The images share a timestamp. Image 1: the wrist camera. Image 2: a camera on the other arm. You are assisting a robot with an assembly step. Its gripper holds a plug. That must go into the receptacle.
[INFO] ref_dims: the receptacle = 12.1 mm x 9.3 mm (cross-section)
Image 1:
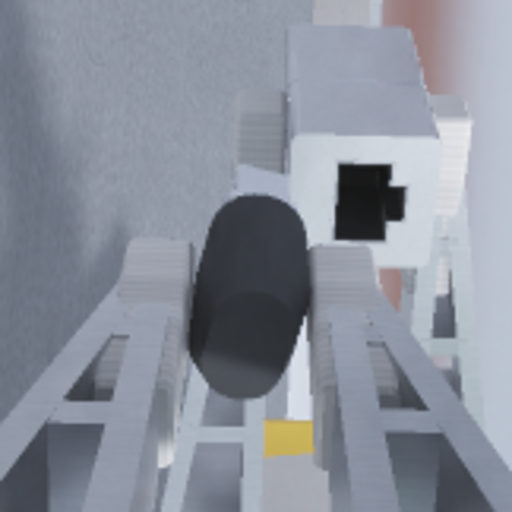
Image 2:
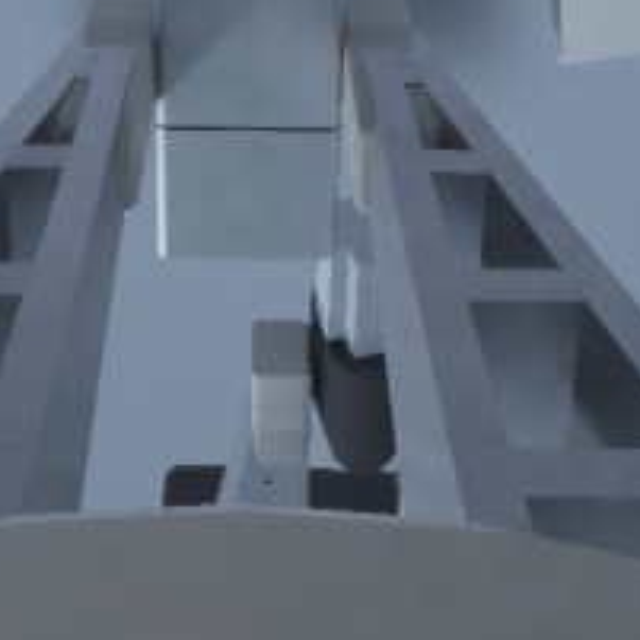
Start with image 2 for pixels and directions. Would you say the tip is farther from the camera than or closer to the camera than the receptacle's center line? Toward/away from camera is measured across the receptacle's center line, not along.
Farther
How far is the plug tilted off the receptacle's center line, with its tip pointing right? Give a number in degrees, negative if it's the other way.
0
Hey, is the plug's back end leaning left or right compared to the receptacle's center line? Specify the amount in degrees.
0°
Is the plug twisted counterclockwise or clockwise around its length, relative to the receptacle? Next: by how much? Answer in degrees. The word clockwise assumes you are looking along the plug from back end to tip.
14° clockwise
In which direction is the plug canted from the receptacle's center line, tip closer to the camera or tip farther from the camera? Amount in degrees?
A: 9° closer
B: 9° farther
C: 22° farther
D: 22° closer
A
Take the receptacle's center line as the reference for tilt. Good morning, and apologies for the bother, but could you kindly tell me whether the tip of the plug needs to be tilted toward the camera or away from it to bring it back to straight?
Away
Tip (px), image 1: (252,209)
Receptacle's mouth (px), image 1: (362,203)
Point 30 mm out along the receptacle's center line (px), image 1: (382,343)
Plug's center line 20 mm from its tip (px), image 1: (250,277)
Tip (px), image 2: (369,227)
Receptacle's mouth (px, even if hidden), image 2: (246,205)
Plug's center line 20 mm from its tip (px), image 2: (362,345)
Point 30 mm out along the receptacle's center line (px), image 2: (243,409)
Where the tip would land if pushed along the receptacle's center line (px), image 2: (371,203)
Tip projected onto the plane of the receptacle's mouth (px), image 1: (252,195)
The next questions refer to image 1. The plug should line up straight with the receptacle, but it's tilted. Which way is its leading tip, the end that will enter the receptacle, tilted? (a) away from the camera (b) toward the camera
a
